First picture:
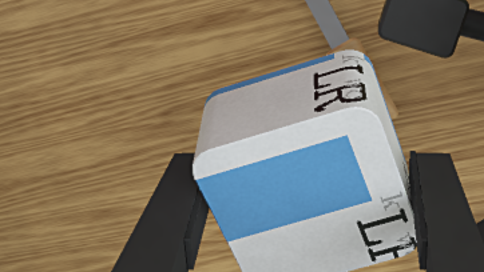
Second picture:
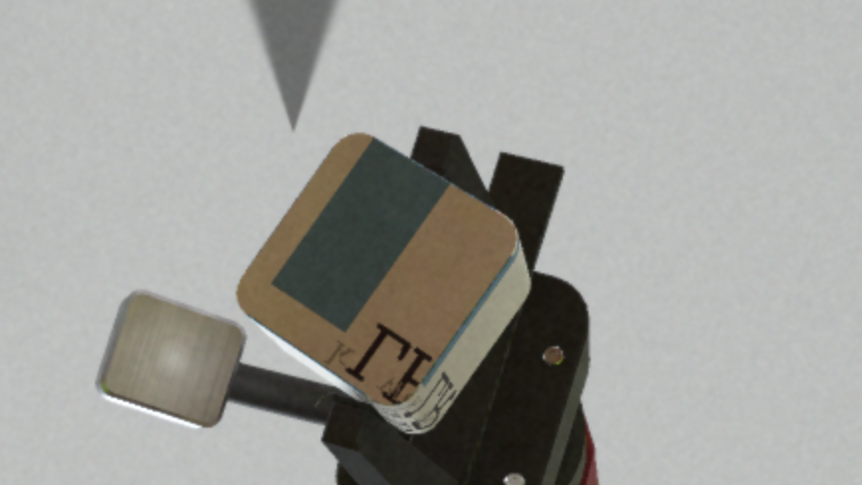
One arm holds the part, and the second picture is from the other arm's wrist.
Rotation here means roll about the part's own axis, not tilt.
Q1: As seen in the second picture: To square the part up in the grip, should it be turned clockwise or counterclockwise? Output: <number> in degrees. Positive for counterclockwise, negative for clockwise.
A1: 17.8

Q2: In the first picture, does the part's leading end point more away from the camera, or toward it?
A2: Away

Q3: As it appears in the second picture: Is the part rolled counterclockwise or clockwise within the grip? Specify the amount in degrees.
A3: Clockwise, 17.8 degrees

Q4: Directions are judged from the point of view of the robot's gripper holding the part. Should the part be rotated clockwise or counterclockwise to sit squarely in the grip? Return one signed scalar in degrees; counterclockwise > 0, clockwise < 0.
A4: -17.8

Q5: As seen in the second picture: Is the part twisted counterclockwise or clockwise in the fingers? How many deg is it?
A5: Clockwise, 17.8 degrees
